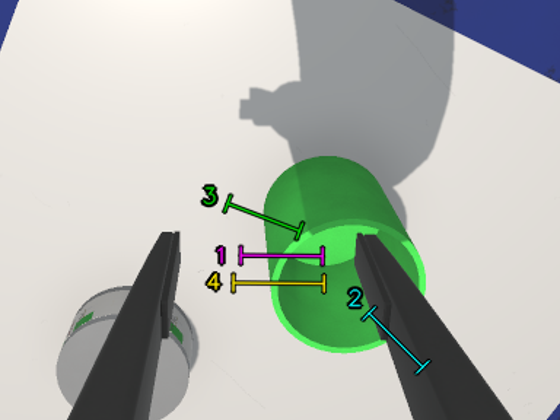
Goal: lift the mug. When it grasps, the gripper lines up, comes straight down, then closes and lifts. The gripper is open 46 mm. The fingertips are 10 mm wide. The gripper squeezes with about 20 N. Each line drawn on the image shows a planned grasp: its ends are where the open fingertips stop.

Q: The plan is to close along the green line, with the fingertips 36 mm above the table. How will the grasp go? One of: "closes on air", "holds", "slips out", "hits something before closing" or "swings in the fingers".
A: holds
